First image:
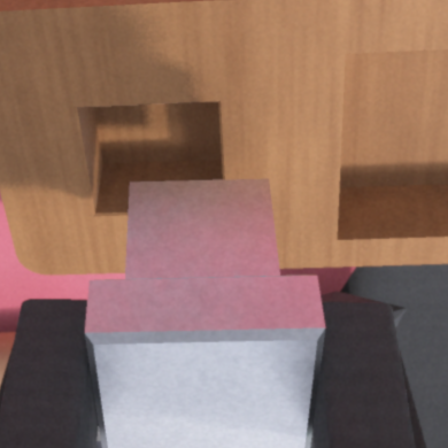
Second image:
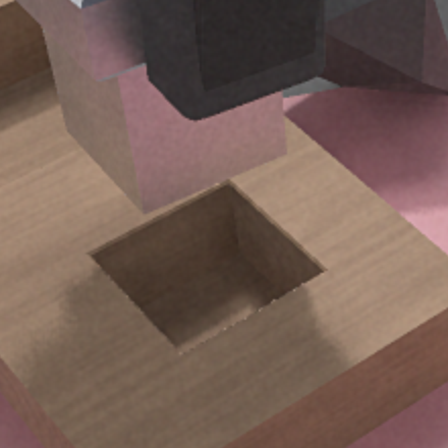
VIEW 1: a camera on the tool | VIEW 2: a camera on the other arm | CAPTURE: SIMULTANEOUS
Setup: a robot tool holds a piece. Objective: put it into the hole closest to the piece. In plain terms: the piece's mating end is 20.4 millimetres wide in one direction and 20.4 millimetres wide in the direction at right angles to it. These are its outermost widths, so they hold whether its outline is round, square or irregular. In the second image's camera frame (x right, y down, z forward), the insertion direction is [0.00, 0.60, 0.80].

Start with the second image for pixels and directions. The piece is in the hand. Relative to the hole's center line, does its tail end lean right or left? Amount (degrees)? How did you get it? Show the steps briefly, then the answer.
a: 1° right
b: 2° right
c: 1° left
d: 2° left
Tip at [176, 142]
10 mm back along its center line: [165, 74]
If it were straight, that would be at [163, 78]
The difference has a component of 2.8 px right
At about 8.31 px/mm, that's 2.8 / 8.31 = 0.3 mm
Its tail end leans asin(0.3 / 10) = 2° that way, so its tip points left
Answer: b
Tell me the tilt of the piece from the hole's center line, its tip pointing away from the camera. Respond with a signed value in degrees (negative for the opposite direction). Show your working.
If it were straight, the piece would be seen about 51° from end-on
It's seen about 54° from end-on
Its tail end leans 54 - 51 = 3° away from the camera, so its tip points toward the camera
Answer: -3
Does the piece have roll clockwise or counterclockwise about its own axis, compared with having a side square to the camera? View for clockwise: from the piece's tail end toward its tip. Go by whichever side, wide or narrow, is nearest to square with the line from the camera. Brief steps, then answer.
Across its tip, its midline runs from [104, 171] to [244, 114]
Square to the camera, that would run from [94, 152] to [255, 133]
So it's rolled about 24° counterclockwise
Answer: Counterclockwise
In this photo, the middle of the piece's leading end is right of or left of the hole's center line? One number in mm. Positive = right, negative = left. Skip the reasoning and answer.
-0.8
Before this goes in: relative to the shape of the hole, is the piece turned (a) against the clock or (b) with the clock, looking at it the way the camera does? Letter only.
b
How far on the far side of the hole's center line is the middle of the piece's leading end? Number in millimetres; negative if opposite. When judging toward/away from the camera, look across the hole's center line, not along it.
8.1
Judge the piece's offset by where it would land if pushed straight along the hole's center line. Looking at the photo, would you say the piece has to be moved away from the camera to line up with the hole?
No
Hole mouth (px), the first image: [153, 161]
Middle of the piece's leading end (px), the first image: [200, 229]
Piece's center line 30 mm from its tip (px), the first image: [205, 394]
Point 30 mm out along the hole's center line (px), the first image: [142, 295]
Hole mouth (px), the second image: [206, 261]
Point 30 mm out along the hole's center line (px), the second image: [169, 75]
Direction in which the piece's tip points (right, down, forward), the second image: [-0.02, 0.65, 0.76]
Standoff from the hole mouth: 13.8 mm
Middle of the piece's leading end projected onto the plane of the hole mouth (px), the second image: [192, 221]
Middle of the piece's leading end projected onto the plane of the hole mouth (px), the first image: [201, 173]
